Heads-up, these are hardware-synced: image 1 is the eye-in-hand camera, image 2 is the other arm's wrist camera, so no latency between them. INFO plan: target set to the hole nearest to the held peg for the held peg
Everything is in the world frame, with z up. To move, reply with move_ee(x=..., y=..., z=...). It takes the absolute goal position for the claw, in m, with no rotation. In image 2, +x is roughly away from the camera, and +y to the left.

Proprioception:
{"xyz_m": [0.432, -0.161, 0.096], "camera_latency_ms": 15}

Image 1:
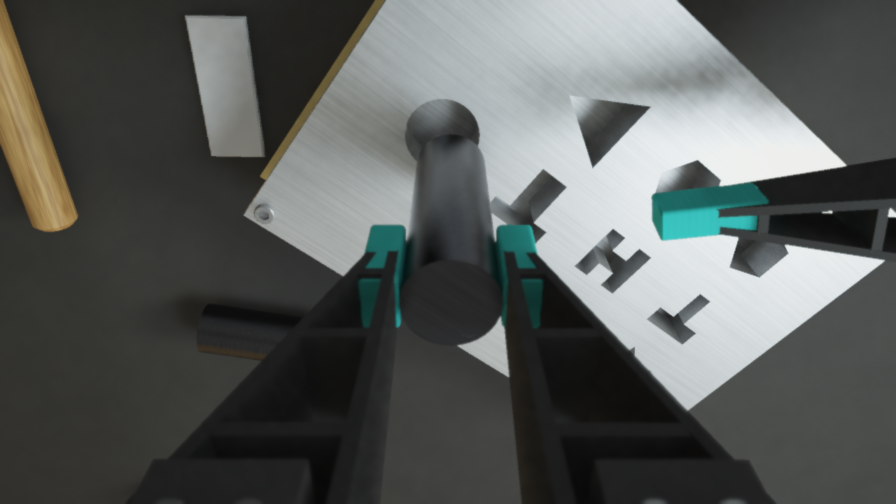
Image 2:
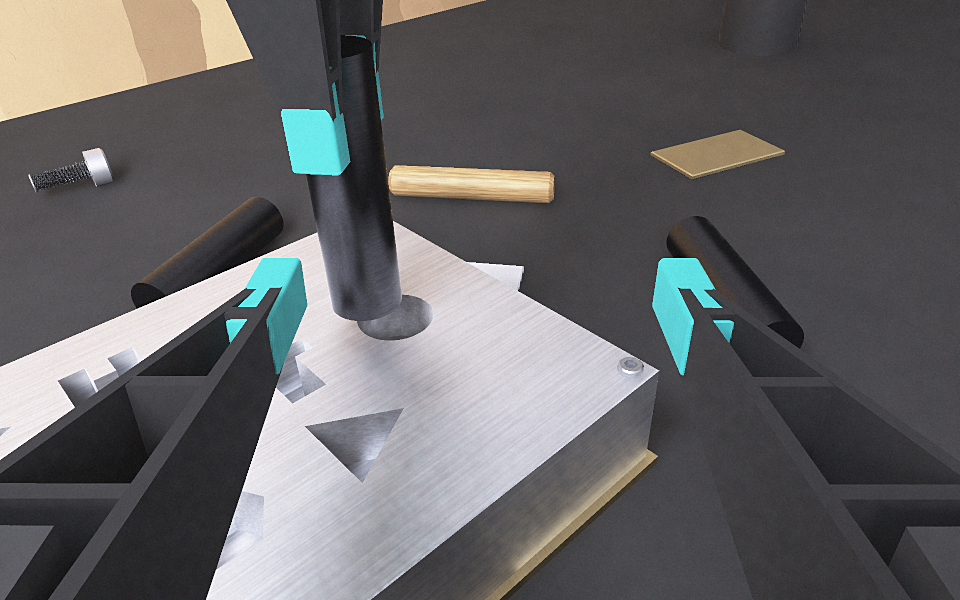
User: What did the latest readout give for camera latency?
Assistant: 15 ms
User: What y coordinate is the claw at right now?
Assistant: -0.161
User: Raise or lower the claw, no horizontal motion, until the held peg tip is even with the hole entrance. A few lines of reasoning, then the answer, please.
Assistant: Now at [0.432, -0.161, 0.096]
Move by [0.000, 0.000, -0.008]
x: 0.432 + 0.000 = 0.432
y: -0.161 + 0.000 = -0.161
z: 0.096 - 0.008 = 0.088
Answer: move_ee(x=0.432, y=-0.161, z=0.088)
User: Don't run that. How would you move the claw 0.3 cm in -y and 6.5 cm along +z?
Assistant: move_ee(x=0.432, y=-0.164, z=0.161)
